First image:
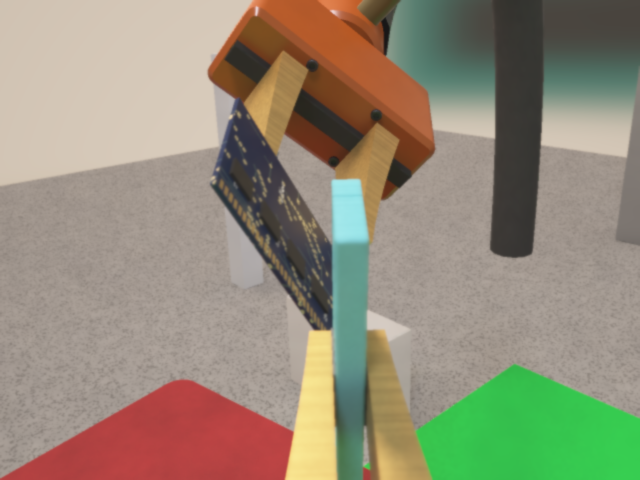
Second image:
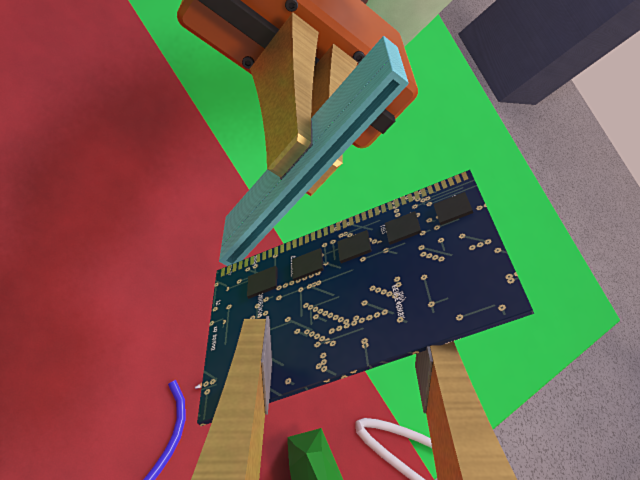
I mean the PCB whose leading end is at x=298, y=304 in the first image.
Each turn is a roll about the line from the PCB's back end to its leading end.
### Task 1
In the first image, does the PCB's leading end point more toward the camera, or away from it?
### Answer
Toward
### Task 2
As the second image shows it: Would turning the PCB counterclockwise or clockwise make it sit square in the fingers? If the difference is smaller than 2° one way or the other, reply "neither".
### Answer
Clockwise
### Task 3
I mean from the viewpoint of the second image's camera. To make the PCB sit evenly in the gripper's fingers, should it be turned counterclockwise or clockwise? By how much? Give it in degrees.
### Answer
Clockwise, 25°
